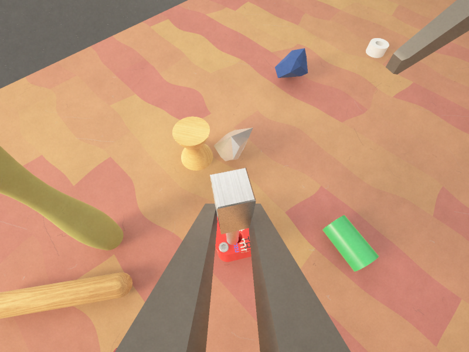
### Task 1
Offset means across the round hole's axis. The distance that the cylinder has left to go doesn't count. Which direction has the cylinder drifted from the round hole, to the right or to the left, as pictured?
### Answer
It has drifted to the left.
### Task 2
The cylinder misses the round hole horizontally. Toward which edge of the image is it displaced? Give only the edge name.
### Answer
left
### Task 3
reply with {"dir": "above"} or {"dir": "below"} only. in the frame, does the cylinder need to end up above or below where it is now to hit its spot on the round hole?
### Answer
{"dir": "above"}
